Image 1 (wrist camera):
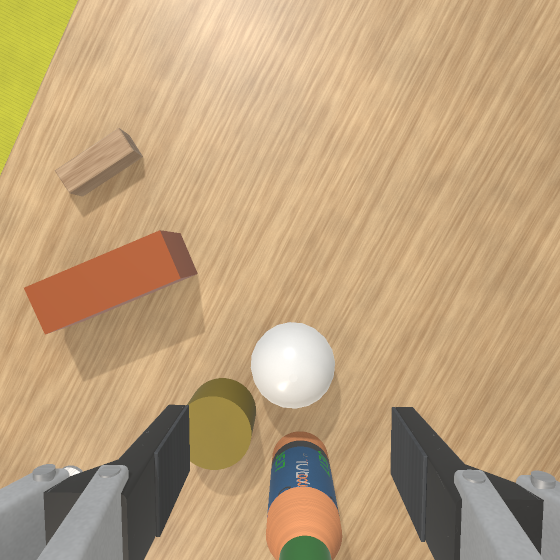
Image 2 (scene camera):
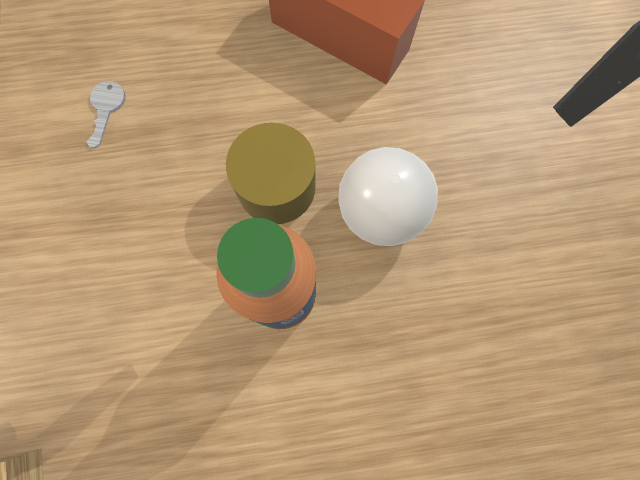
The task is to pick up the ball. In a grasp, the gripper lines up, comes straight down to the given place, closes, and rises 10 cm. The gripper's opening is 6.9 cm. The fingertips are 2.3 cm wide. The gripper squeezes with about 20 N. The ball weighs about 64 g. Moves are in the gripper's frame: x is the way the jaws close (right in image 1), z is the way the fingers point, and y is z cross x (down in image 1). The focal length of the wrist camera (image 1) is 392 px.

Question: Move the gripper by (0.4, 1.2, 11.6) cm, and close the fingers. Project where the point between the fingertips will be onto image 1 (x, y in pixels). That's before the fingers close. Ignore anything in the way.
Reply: (295, 369)

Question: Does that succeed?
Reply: No.

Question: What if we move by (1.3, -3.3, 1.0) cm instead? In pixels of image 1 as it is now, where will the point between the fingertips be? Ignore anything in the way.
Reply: (325, 338)

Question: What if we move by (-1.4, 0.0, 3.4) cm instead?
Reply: (256, 400)

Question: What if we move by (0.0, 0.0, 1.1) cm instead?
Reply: (289, 424)

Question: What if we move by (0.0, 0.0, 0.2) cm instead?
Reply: (288, 435)
